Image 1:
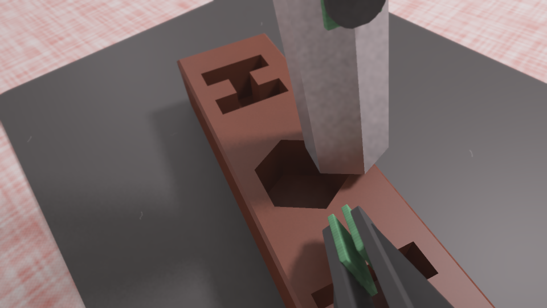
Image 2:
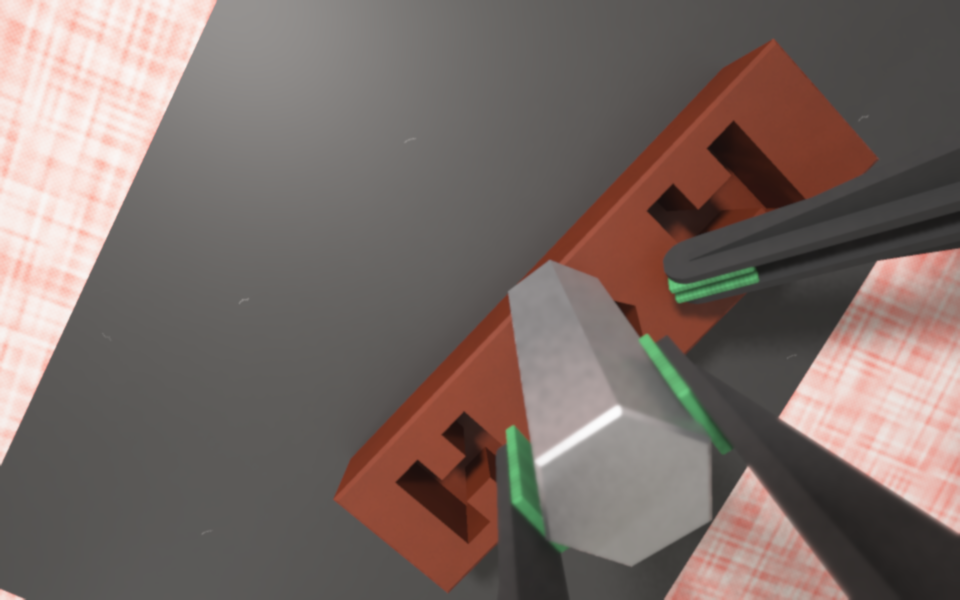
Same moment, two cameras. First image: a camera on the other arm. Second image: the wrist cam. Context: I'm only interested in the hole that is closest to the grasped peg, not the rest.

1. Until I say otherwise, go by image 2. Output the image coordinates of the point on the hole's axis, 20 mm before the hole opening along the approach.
[612, 361]
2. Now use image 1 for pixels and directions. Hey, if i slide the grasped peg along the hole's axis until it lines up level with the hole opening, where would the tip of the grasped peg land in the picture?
[344, 153]
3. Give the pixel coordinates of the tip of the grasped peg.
[345, 148]
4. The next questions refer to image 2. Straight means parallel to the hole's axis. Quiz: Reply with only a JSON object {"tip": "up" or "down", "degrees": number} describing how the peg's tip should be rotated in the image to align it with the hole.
{"tip": "down", "degrees": 11}
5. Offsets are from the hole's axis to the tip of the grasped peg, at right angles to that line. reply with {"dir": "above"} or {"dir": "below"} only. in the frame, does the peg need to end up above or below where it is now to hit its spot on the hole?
{"dir": "below"}
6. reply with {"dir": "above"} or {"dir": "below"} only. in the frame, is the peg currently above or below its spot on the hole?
{"dir": "above"}
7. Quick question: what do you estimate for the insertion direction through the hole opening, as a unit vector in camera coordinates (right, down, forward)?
[-0.05, -0.14, 0.99]
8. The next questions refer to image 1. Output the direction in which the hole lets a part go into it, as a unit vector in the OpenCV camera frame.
[0.06, 0.63, 0.78]
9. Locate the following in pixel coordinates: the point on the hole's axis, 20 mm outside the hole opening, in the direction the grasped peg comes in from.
[302, 139]
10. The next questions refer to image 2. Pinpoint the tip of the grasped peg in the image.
[555, 307]
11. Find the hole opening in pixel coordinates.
[595, 346]
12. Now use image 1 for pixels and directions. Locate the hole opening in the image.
[301, 171]
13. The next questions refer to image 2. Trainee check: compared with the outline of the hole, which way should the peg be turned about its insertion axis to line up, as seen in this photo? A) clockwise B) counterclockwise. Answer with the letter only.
B
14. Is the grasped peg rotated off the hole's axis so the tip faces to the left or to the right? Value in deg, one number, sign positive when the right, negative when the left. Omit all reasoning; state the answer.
+3
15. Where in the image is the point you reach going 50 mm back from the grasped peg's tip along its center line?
[582, 379]
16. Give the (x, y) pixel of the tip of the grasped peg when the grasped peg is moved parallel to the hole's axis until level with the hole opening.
[553, 306]
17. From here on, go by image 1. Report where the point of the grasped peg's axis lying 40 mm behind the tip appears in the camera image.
[335, 64]
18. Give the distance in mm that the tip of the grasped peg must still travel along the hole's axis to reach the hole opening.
3.1 mm
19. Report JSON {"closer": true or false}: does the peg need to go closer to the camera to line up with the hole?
{"closer": true}
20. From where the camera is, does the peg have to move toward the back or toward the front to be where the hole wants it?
front
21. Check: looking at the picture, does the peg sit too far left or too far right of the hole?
Too far right
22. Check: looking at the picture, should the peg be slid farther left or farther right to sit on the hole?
Farther left
